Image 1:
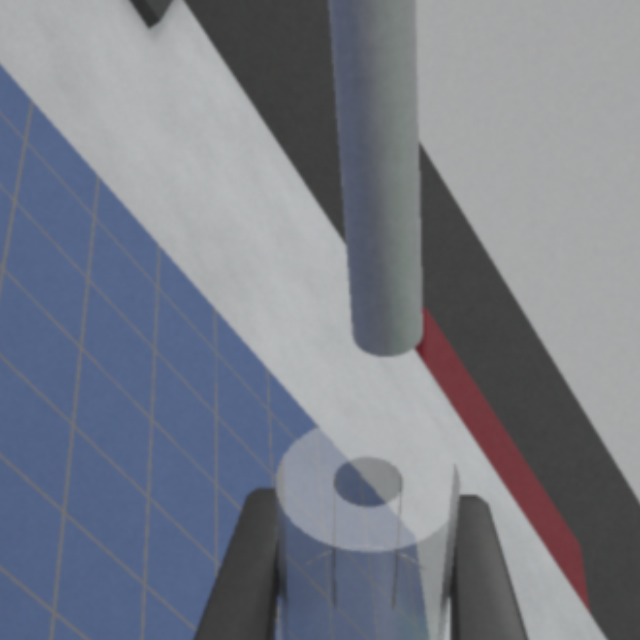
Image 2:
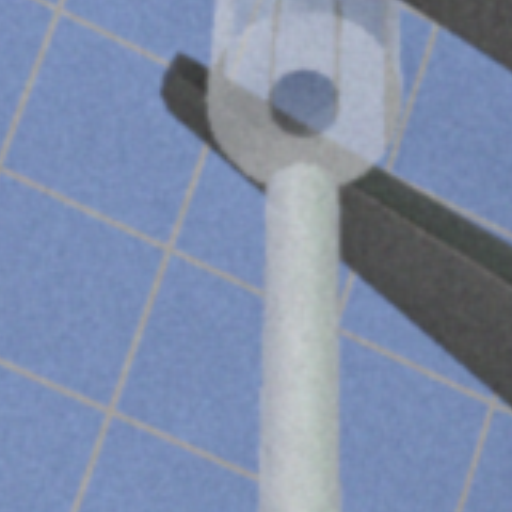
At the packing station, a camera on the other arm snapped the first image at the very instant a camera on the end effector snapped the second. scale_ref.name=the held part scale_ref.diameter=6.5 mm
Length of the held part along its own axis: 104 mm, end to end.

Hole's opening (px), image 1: x=368, y=481
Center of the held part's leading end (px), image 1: x=387, y=332
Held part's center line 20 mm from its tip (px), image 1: x=379, y=155
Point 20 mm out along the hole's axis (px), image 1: x=373, y=331
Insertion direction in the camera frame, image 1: [-0.01, 0.69, 0.73]
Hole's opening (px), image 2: x=304, y=103
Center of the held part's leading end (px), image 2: x=302, y=194
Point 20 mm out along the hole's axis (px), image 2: x=300, y=211
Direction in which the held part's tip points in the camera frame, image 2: [0.03, -0.78, 0.63]
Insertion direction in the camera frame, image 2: [0.04, -0.72, 0.69]
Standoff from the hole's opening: 19.4 mm
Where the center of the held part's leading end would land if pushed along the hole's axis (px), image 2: x=306, y=90
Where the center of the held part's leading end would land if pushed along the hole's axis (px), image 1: x=380, y=477

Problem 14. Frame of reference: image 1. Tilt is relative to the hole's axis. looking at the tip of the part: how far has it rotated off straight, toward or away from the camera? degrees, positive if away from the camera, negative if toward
+3°

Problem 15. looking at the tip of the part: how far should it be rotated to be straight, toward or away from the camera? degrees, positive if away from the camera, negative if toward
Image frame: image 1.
-3°

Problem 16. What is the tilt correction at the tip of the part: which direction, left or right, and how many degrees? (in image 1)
Left, 4°

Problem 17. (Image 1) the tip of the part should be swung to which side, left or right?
left

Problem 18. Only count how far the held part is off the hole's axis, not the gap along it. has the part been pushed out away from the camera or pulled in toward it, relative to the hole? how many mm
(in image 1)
pushed out away from the camera, 0.6 mm

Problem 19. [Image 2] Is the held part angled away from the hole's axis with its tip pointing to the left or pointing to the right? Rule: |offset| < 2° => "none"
none
